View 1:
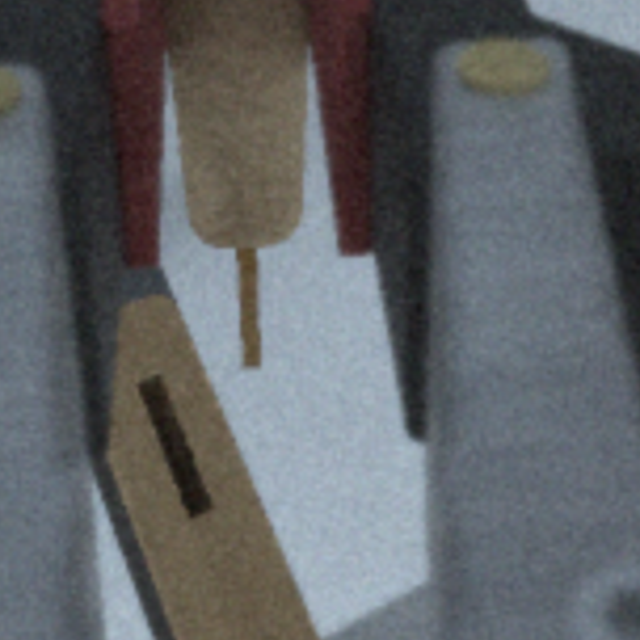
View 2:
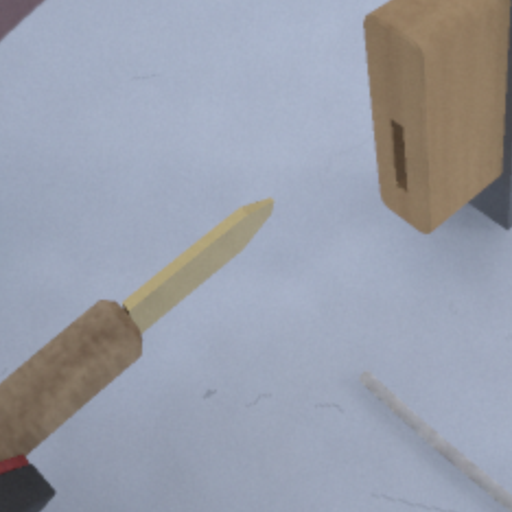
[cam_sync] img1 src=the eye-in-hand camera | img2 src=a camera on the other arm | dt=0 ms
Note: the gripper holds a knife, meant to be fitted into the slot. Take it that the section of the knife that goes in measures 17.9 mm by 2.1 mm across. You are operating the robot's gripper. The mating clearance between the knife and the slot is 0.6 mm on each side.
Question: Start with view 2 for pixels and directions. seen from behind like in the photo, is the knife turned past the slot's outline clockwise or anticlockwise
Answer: clockwise

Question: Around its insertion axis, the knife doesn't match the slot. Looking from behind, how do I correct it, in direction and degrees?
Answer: Counter-clockwise by 21°

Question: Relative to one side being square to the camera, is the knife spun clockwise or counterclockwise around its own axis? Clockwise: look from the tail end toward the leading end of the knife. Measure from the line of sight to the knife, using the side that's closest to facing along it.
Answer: counterclockwise

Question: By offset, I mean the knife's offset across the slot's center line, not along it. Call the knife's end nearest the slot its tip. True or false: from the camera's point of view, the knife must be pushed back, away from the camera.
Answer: False

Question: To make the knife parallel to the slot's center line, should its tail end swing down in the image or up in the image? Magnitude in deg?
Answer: up, 2 deg
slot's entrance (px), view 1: [173, 443]
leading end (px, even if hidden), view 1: [249, 317]
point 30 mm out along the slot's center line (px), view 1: [166, 369]
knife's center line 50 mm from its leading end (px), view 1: [241, 127]
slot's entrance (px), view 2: [398, 157]
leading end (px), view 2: [271, 205]
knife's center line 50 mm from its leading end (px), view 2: [75, 367]
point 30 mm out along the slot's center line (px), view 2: [284, 245]
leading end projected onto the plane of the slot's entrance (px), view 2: [359, 140]
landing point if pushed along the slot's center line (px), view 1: [246, 381]

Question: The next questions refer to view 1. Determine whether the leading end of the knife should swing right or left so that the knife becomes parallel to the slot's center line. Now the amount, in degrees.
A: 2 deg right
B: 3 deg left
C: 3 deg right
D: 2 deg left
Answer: D

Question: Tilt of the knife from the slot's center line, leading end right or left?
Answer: right
